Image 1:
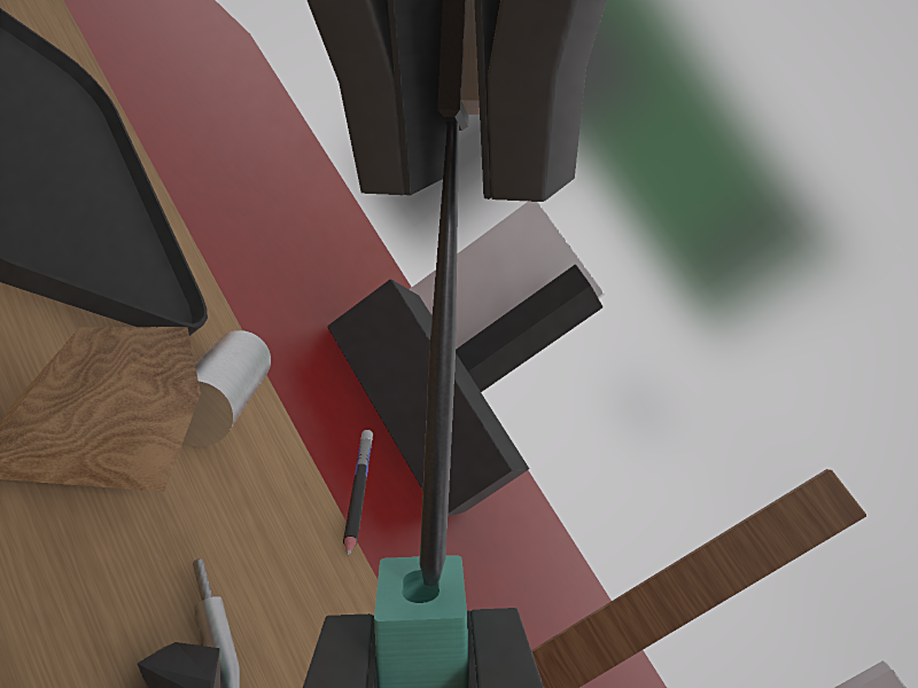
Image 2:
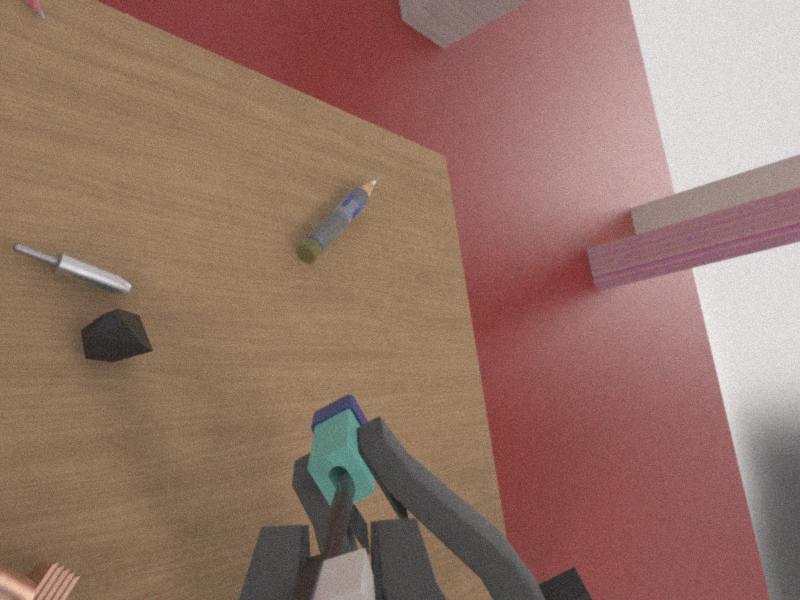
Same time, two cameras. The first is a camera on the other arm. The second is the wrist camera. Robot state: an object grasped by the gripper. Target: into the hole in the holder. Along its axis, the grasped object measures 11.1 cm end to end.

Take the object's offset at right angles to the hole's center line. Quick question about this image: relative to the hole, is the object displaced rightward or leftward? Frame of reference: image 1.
It's displaced rightward.
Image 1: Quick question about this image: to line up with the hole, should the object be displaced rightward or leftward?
It should be displaced leftward.
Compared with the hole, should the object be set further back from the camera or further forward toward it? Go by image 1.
Further back
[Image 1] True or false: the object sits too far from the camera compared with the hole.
False
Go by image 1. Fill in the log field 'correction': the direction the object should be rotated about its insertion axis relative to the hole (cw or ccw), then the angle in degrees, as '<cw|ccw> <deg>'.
ccw 11
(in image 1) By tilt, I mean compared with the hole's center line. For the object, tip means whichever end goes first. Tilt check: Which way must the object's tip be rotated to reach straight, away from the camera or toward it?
The tip must be rotated 13° away from the camera.
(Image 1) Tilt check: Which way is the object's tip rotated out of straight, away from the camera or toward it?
The tip is rotated 13° toward the camera.
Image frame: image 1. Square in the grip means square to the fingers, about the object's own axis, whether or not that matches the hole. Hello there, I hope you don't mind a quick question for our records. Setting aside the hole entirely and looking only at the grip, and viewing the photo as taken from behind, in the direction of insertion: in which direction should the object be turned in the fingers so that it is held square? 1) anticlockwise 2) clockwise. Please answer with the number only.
2
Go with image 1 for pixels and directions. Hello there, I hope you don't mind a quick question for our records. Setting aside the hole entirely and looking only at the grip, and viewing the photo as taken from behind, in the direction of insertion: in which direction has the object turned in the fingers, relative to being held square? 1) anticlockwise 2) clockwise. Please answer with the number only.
1
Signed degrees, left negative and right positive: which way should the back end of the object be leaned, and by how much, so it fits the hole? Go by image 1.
-4°
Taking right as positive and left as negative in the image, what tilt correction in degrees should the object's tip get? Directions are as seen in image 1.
4°
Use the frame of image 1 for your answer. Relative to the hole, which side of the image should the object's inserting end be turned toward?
Right
